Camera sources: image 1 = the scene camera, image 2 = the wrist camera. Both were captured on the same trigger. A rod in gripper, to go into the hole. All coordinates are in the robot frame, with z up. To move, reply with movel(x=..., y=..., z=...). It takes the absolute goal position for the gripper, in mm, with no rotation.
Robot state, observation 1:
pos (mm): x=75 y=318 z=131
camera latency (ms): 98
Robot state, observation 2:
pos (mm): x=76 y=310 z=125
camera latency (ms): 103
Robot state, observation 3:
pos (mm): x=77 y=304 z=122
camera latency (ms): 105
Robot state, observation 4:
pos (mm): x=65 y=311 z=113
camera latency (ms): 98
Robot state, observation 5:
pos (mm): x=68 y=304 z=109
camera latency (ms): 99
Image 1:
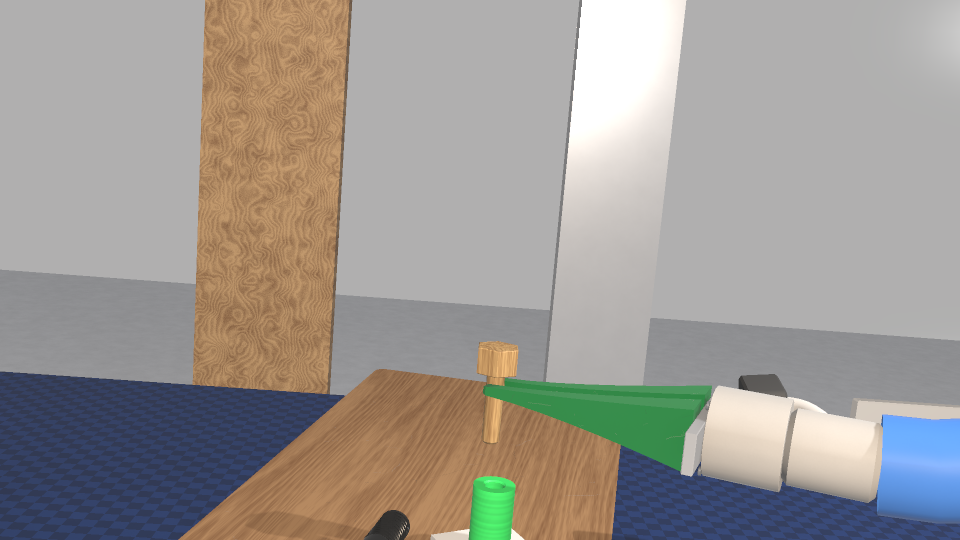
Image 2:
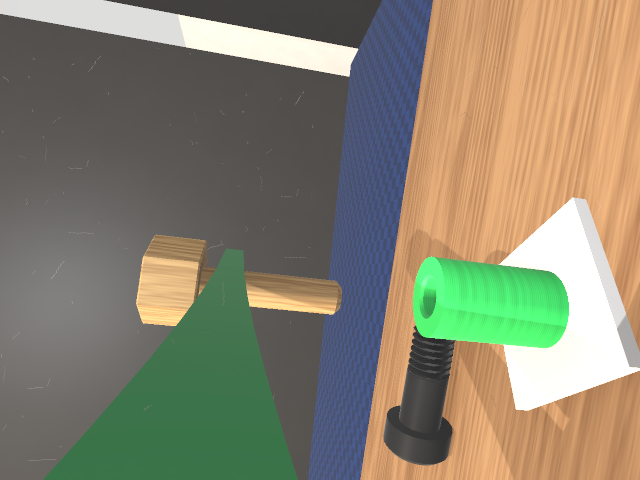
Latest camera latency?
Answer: 99 ms
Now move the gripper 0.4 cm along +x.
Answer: movel(x=72, y=304, z=109)
